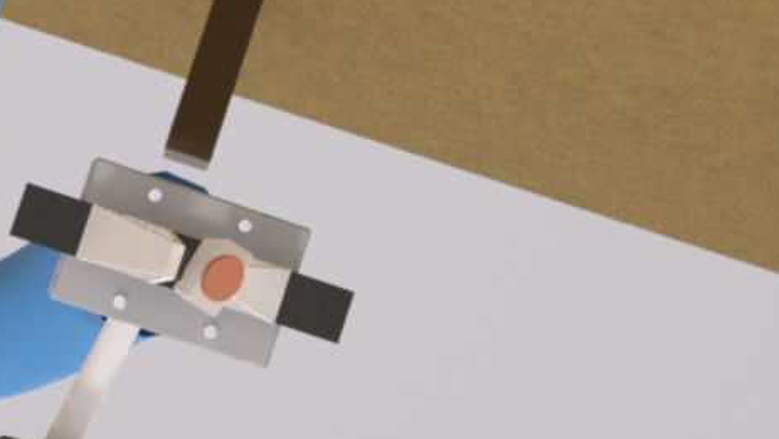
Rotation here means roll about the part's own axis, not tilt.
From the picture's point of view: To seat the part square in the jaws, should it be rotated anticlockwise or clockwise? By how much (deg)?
14° anticlockwise

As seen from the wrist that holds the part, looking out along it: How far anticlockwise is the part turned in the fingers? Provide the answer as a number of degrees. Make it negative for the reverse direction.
14

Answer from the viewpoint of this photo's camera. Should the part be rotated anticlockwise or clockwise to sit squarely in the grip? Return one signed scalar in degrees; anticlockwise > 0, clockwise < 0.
14

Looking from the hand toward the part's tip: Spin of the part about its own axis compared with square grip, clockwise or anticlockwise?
anticlockwise
